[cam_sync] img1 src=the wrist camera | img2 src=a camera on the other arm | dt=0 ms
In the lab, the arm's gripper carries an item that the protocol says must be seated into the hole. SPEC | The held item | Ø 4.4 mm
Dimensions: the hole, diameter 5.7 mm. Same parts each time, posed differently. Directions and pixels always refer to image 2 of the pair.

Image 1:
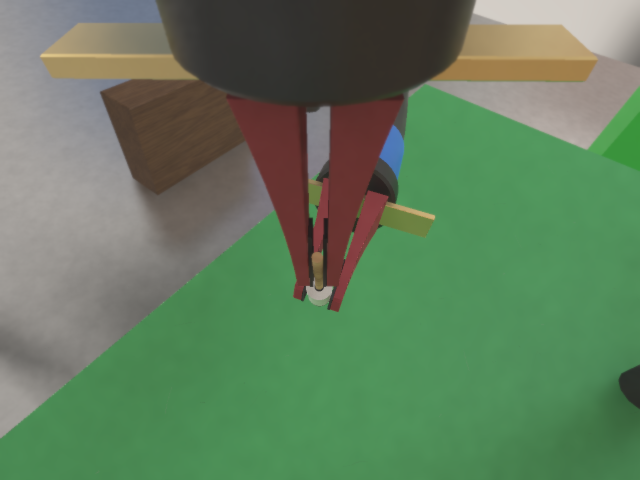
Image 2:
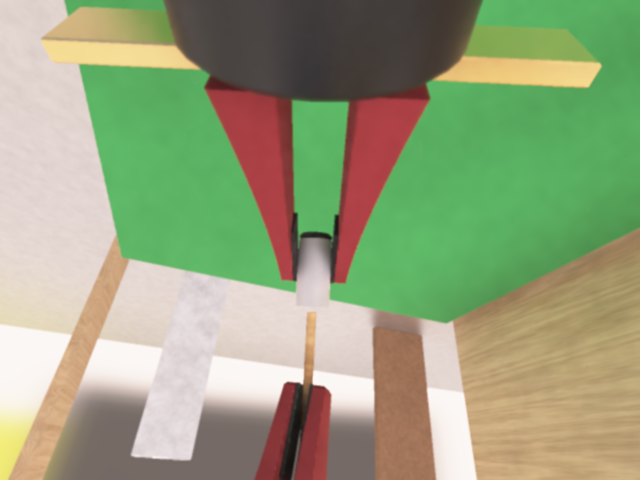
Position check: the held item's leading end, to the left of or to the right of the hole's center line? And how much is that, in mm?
0.0 mm
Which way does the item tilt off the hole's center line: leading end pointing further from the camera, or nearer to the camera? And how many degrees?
0 degrees
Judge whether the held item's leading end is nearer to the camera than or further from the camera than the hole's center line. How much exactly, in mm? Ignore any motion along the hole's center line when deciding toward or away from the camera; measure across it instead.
0.0 mm
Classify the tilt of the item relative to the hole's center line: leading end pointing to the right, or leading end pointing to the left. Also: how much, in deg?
0 degrees
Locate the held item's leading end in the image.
[311, 312]

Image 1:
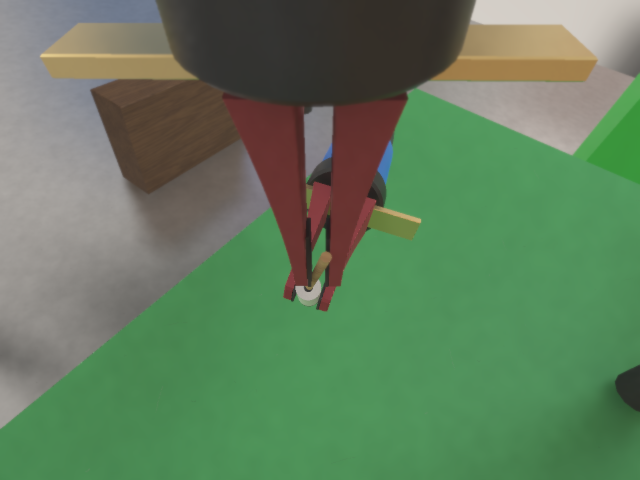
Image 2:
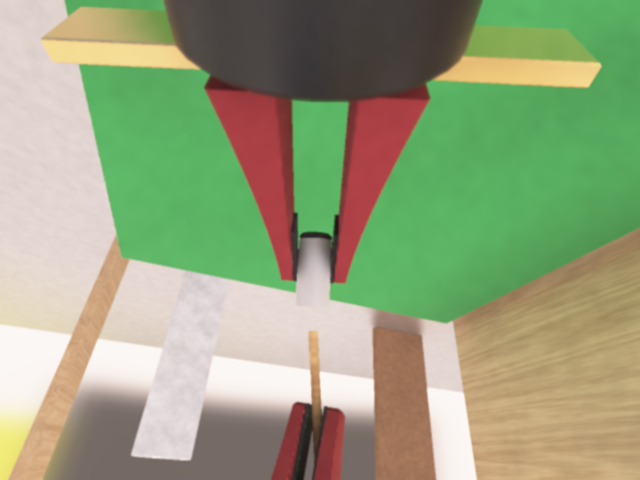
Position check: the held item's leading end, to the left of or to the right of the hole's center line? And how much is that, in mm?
1.1 mm right
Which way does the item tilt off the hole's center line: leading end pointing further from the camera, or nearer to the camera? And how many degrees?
2 degrees further
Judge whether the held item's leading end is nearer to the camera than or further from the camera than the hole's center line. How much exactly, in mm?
0.7 mm further
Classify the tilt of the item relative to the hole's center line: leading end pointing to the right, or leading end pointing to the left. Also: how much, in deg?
6 degrees left
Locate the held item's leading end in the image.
[313, 331]
